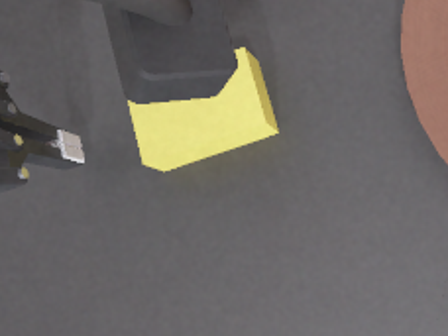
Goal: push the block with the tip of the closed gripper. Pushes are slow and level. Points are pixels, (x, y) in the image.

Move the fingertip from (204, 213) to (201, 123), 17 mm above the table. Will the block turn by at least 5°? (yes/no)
no
